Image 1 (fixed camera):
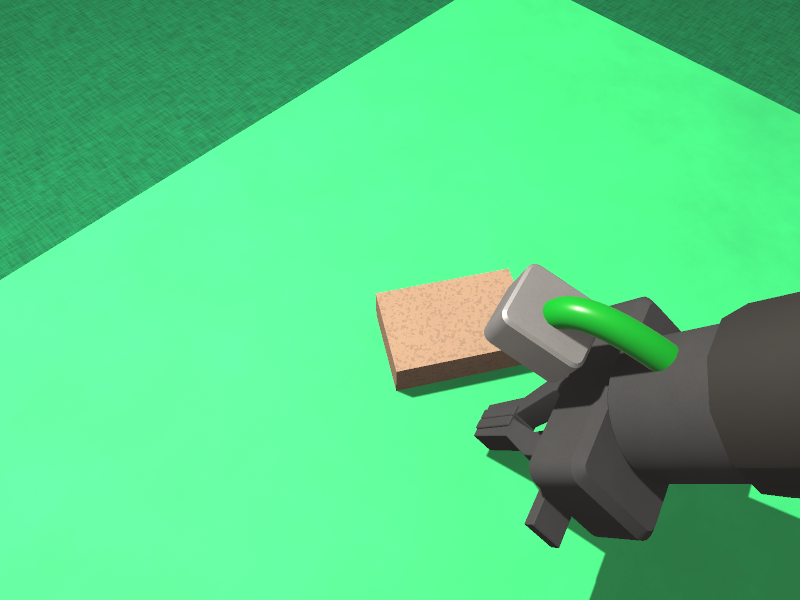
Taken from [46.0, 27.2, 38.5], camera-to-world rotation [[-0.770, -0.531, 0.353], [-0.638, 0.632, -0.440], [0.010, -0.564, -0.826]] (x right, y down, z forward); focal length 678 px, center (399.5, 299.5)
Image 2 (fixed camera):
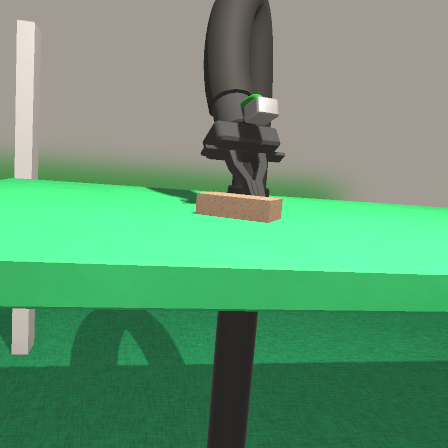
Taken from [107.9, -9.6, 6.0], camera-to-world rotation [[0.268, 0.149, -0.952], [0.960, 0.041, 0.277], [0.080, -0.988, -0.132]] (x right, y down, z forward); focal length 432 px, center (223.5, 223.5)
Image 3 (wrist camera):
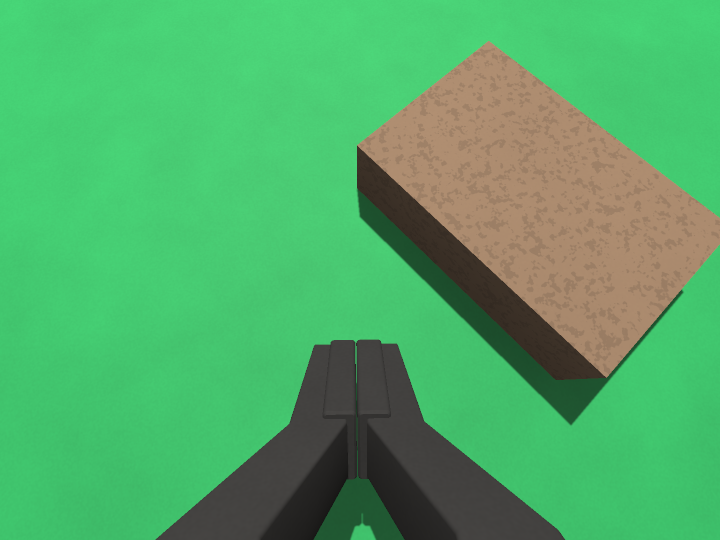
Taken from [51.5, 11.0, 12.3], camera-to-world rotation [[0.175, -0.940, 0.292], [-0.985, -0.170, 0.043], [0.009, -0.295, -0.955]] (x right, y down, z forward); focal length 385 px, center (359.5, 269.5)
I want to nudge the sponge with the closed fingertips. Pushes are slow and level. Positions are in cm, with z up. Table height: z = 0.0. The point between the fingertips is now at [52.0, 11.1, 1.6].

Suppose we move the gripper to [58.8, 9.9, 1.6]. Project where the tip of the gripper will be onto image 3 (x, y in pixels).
[431, 160]

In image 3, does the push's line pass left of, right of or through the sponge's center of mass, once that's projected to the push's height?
Left of it

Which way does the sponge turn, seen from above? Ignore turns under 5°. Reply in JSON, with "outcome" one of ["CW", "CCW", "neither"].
{"outcome": "CW"}

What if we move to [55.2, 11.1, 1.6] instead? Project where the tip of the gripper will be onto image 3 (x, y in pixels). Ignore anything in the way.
[376, 258]

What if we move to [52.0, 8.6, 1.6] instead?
[446, 383]

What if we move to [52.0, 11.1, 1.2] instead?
[356, 368]
